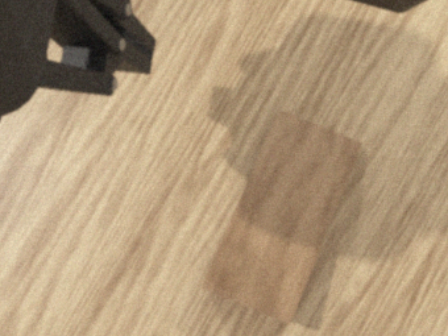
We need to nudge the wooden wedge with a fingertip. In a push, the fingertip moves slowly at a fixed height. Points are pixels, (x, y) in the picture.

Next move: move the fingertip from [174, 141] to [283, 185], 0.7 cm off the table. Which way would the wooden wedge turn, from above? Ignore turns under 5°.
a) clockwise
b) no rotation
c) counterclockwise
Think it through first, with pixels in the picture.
In the picture, it goes mostly right.
The center of mass is at [275, 236].
The push's line passes above the center of mass.
Pushing right, above the center of mass, turns it clockwise.
Answer: a
